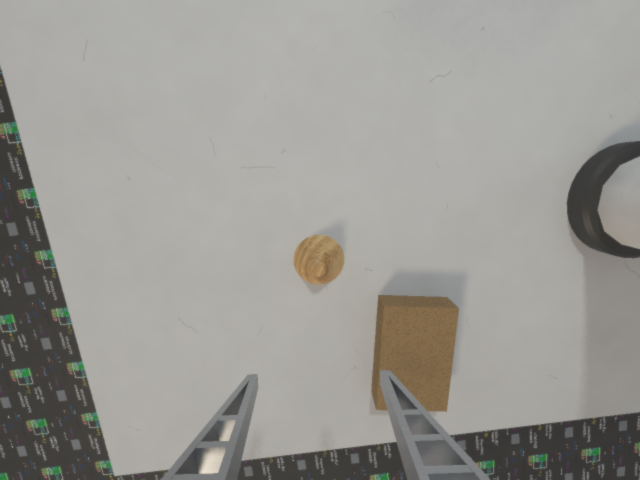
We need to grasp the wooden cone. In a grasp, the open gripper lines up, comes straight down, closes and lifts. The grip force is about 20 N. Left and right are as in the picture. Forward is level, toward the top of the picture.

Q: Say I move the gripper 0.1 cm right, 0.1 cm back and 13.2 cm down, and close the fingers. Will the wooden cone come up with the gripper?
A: No

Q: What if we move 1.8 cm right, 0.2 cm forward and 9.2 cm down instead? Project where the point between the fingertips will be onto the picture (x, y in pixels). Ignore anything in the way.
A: [346, 290]

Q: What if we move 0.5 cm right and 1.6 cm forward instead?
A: [334, 338]

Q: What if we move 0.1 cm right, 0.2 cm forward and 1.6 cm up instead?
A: [322, 400]

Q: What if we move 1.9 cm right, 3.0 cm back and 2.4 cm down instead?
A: [362, 409]

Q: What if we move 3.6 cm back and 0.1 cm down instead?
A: [319, 461]

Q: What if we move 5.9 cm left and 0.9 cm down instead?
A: [164, 366]

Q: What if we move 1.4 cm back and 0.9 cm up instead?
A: [319, 429]

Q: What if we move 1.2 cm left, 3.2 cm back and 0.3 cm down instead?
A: [288, 450]
